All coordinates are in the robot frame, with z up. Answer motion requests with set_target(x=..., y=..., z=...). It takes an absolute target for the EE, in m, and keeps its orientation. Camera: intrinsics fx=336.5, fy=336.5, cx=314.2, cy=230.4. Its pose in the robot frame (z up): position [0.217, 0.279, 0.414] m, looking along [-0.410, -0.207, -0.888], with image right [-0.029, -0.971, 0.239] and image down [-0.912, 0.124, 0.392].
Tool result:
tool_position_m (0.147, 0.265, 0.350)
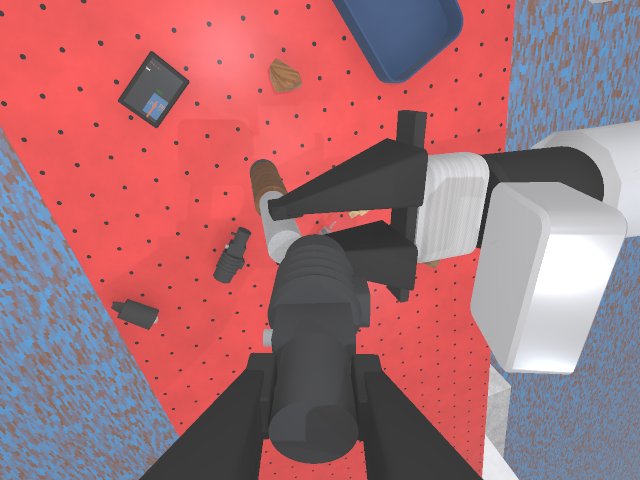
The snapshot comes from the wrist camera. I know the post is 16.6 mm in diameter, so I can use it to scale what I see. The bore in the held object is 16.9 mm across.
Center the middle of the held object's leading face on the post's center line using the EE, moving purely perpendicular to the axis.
set_target(x=0.153, y=0.277, z=0.350)
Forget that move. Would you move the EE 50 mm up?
set_target(x=0.147, y=0.265, z=0.400)
